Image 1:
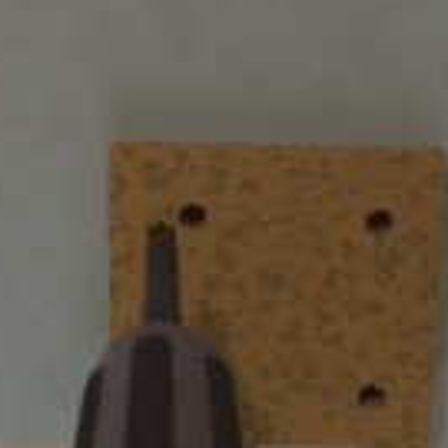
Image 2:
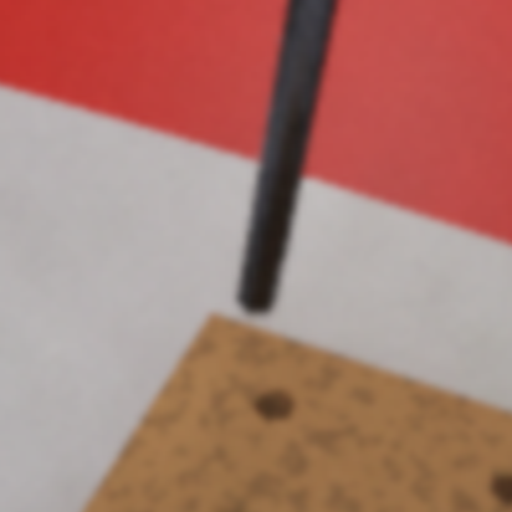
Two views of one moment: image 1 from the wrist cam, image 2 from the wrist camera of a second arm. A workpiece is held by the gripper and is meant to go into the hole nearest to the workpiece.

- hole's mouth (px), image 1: (192, 218)
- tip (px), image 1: (161, 235)
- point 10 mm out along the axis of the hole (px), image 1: (188, 232)
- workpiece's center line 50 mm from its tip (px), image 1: (161, 324)
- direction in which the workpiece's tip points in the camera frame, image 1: [0.00, -0.20, 0.98]
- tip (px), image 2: (256, 303)
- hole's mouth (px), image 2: (275, 405)
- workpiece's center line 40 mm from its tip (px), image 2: (298, 77)
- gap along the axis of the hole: 19 mm
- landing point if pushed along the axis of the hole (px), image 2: (255, 387)
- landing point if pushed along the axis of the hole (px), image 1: (172, 207)
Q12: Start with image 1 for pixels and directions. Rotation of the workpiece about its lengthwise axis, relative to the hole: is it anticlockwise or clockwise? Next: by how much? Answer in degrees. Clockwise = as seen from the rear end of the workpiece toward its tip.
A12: Can't tell exactly from this view: probably between 12° clockwise and 16° anticlockwise. I'd look again from closer, or from another side.
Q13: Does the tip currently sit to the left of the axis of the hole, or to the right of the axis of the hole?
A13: left
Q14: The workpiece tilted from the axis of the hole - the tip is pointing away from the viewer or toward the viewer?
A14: away
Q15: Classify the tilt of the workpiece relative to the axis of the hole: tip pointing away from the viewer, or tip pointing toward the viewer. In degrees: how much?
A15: away, 5°
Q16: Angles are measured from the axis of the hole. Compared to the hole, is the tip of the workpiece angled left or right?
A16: Left.
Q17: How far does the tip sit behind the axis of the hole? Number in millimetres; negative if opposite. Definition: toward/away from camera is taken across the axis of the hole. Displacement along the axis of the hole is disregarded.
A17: -1
